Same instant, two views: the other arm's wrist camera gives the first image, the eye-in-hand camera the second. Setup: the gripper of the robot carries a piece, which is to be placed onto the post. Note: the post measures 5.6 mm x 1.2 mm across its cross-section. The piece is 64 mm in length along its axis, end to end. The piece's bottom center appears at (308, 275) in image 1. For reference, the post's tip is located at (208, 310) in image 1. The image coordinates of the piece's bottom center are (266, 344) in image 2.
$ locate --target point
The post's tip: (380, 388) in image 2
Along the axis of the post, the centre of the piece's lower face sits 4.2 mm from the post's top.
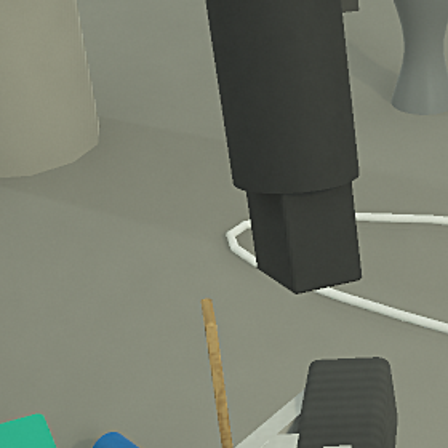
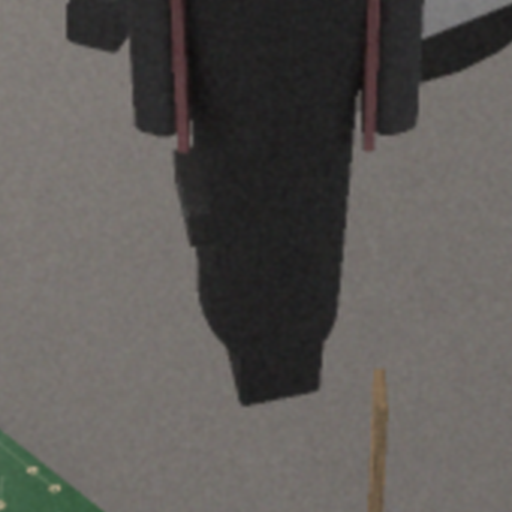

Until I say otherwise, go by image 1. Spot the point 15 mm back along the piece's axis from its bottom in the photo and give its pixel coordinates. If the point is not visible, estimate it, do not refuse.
(290, 138)
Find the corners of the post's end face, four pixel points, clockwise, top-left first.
(200, 297), (211, 296), (216, 323), (205, 324)
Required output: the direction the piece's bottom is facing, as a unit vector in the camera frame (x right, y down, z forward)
[0.08, 0.92, 0.38]
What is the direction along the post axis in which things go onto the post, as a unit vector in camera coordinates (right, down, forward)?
[-0.01, 0.79, 0.61]
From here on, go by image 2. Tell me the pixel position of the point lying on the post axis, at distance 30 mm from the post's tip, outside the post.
(390, 156)
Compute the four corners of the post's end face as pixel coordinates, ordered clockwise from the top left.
(373, 367), (385, 367), (388, 409), (375, 409)
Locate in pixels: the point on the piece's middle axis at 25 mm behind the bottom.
(270, 209)
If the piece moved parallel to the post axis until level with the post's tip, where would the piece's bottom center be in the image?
(266, 373)
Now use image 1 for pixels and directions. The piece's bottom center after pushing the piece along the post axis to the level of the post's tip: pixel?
(310, 306)
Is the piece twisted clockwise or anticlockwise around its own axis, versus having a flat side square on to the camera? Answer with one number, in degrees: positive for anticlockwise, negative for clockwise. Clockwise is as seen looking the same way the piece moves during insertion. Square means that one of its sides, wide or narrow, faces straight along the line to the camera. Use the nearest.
19
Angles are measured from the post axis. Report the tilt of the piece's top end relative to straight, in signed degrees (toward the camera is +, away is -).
-16°
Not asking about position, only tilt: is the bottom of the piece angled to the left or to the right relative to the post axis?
right
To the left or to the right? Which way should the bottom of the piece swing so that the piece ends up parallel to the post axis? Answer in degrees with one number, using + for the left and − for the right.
2
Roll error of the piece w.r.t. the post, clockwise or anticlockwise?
anticlockwise
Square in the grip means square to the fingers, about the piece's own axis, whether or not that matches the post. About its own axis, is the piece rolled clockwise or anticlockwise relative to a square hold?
anticlockwise
